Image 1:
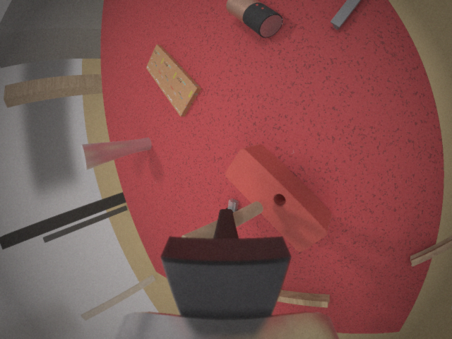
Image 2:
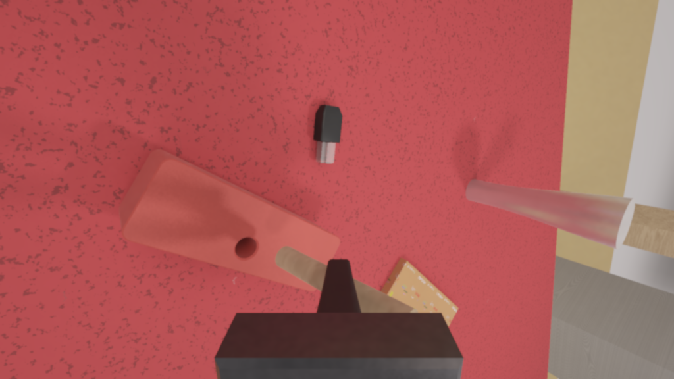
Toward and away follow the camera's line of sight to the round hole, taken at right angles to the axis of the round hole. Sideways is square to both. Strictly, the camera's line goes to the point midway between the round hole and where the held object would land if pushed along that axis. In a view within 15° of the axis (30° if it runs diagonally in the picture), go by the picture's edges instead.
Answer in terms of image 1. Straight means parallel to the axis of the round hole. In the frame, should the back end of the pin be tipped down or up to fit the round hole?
down

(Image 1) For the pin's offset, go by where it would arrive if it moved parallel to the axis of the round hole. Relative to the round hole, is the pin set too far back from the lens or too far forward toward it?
Too far back from the lens, 7 mm.

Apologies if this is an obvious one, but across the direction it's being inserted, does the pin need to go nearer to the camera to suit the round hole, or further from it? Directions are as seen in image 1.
nearer

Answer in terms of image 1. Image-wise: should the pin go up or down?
Down

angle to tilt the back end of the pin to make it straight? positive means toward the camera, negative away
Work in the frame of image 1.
+6°

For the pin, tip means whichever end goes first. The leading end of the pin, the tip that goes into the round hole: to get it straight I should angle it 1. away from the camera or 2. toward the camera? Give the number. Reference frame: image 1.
1

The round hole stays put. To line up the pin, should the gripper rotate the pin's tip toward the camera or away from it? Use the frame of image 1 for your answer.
Rotate the tip 6° away from the camera.
